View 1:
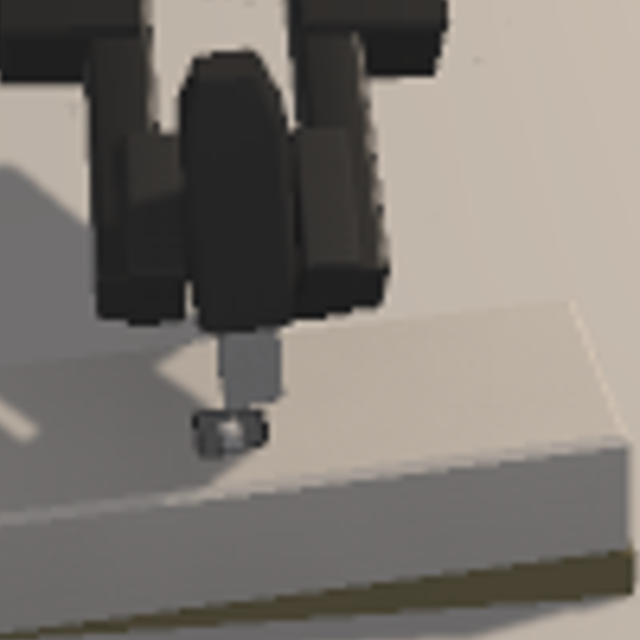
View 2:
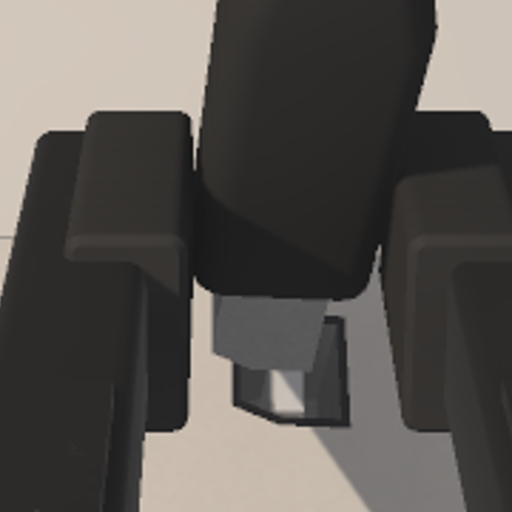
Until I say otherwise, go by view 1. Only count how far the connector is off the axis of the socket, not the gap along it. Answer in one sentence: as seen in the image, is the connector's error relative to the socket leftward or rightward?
Its error is rightward.
